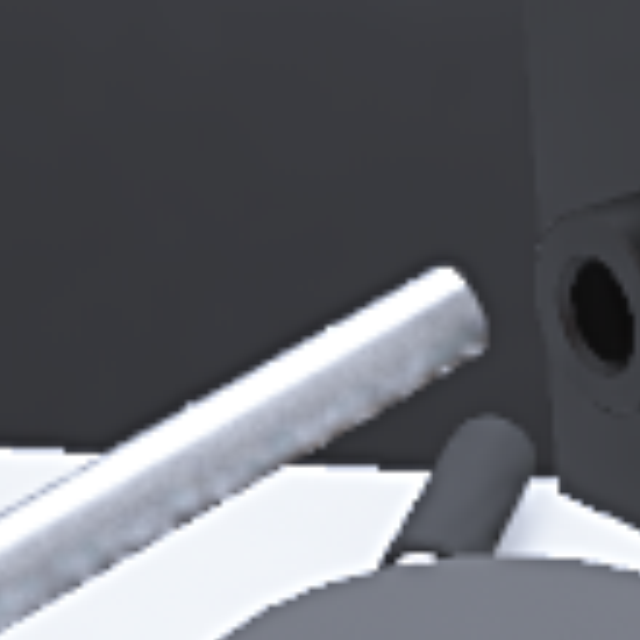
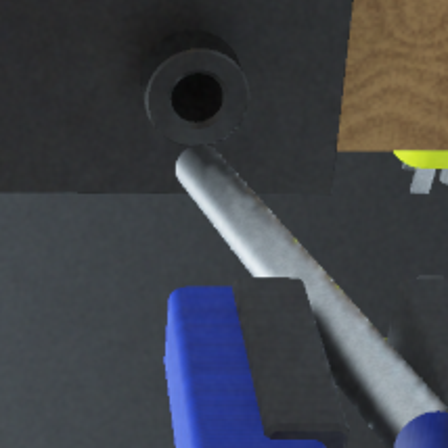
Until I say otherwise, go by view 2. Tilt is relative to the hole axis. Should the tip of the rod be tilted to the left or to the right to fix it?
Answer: The tip should be tilted to the right.

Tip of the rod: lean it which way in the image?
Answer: Right

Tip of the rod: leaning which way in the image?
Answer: Left

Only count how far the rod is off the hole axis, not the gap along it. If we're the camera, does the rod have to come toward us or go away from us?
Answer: toward us

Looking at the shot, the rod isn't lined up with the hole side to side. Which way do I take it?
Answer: Right
